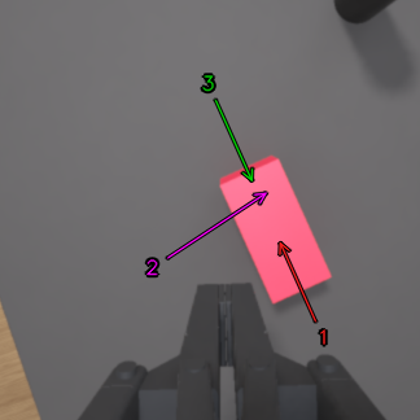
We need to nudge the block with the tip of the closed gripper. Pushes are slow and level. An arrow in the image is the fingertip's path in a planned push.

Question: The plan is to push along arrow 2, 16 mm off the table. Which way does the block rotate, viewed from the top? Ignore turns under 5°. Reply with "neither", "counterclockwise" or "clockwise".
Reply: clockwise
